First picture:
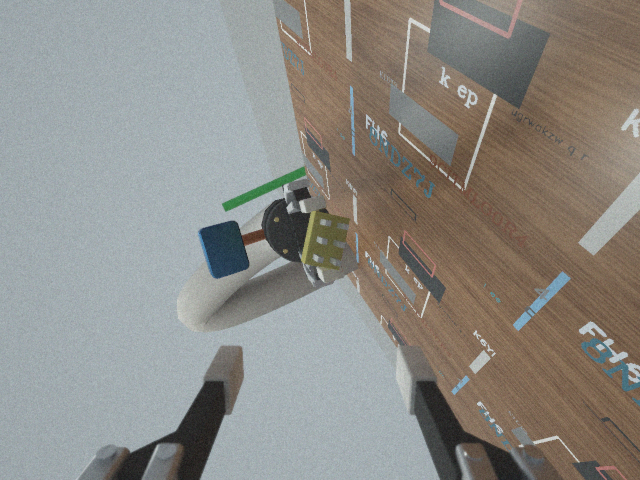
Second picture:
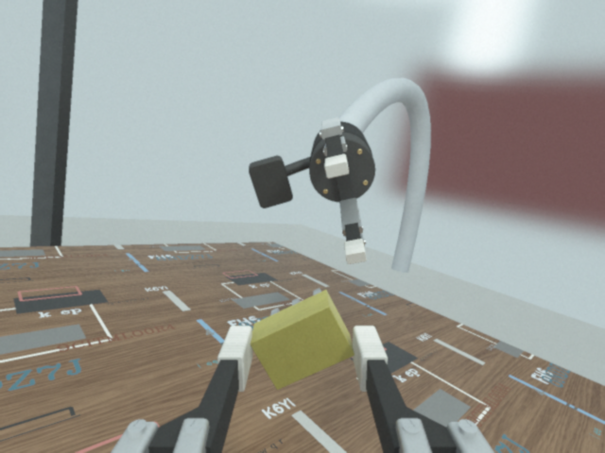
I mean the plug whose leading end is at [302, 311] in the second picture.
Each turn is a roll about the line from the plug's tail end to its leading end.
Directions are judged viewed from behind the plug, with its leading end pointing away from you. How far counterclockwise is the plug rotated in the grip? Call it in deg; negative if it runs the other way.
+27
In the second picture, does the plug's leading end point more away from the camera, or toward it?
away
